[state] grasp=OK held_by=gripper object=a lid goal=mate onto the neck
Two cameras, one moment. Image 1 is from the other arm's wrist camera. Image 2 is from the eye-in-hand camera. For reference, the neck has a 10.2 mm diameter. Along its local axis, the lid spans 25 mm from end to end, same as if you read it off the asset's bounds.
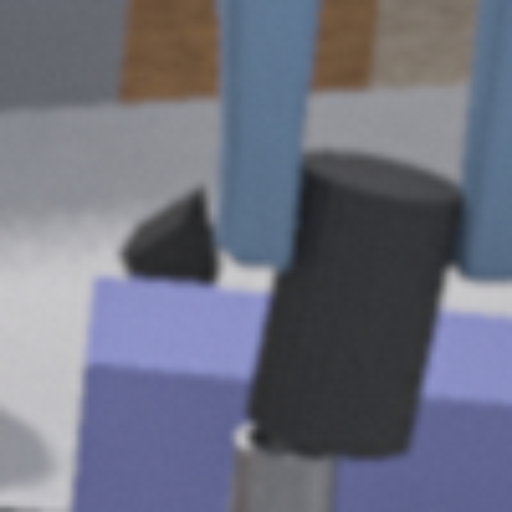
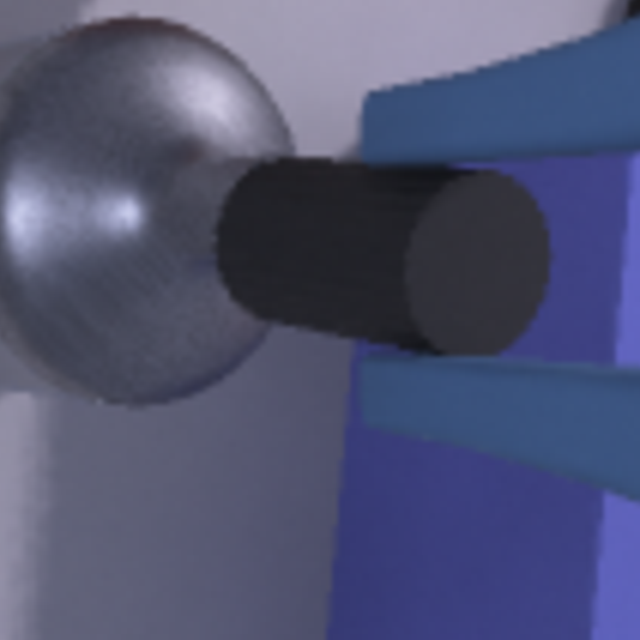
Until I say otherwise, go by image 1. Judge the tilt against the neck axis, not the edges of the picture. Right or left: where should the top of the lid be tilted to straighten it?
left

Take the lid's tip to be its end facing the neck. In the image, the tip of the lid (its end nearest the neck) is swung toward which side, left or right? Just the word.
left

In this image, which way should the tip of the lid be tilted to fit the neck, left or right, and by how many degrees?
Right, 6 degrees

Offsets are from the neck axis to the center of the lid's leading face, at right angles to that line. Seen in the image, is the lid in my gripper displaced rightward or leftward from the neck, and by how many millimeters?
Rightward, 3.5 mm
